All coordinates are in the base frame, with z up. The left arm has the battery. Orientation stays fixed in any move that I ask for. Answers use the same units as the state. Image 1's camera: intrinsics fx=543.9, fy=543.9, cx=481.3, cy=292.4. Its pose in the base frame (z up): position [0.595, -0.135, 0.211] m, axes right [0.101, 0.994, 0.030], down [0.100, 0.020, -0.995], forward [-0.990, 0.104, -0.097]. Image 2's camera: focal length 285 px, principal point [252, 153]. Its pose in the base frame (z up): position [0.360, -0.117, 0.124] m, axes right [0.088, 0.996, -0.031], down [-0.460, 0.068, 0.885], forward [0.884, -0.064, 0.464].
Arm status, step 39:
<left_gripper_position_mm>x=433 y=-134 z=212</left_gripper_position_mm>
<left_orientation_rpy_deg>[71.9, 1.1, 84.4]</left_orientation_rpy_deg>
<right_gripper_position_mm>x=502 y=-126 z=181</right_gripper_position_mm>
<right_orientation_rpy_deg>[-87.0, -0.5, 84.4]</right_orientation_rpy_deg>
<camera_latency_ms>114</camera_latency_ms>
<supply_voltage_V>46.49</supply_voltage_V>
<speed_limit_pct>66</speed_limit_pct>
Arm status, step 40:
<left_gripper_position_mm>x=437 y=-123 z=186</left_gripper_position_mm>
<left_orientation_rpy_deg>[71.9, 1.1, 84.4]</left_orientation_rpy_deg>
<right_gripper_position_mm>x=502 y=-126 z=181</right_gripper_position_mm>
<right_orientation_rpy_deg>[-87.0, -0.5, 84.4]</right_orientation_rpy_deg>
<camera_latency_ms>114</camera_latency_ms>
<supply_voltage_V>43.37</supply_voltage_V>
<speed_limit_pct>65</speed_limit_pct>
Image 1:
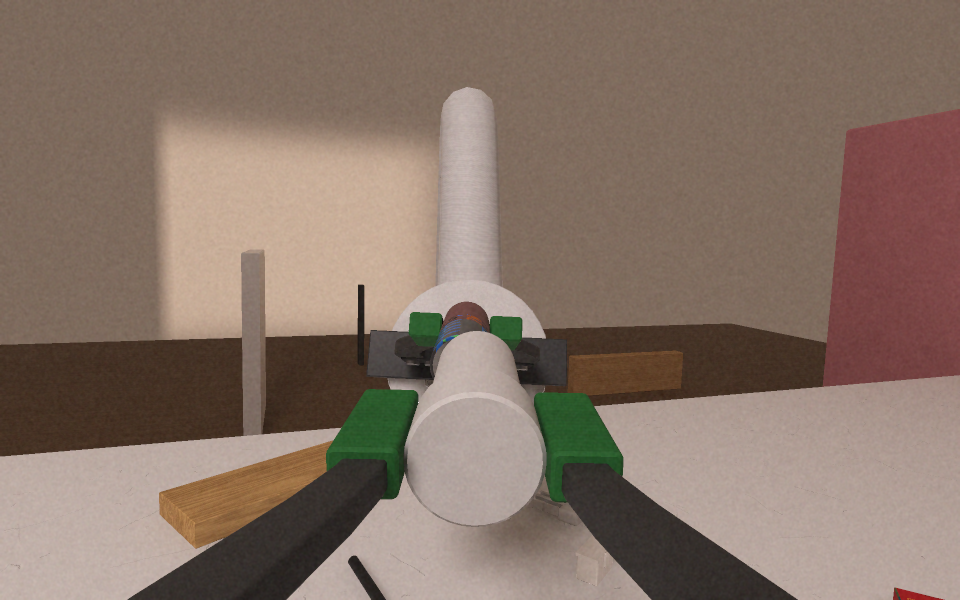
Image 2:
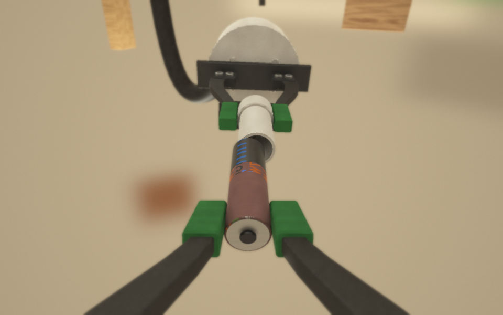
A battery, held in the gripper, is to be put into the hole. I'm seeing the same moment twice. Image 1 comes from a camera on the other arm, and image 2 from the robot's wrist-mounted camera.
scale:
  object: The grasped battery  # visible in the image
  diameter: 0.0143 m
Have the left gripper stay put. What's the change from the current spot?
x=0 y=0 z=0
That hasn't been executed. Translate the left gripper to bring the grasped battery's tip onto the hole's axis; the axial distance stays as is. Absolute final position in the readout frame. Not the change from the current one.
x=437 y=-119 z=186
